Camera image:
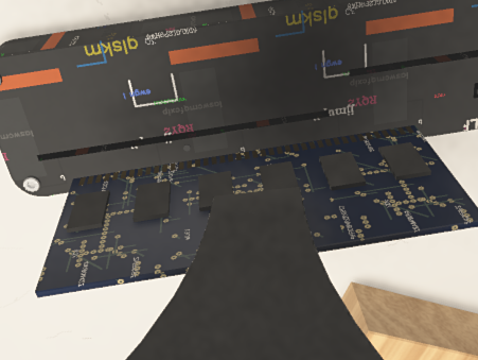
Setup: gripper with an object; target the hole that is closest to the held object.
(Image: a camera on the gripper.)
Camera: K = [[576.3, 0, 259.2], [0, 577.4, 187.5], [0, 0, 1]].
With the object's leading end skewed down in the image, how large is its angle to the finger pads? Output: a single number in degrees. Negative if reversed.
-3

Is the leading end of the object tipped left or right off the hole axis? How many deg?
0°

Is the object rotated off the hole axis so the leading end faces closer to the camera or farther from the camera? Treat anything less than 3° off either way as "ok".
ok

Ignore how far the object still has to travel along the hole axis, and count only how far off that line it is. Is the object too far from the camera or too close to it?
Too close to the camera, by 7 mm.

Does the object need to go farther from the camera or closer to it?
Farther from the camera, by 7 mm.

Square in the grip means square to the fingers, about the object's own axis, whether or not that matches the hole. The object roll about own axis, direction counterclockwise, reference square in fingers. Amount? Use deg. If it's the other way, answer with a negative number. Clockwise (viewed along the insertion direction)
0

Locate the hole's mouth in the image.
(184, 135)

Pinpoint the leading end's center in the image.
(245, 154)

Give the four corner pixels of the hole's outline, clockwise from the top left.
(42, 154), (323, 110), (324, 117), (44, 160)

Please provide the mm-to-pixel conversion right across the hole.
3.5

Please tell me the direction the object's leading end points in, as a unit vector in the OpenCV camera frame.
[-0.10, -0.52, 0.85]

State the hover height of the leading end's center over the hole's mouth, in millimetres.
27 mm

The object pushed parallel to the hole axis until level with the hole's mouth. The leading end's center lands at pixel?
(238, 111)
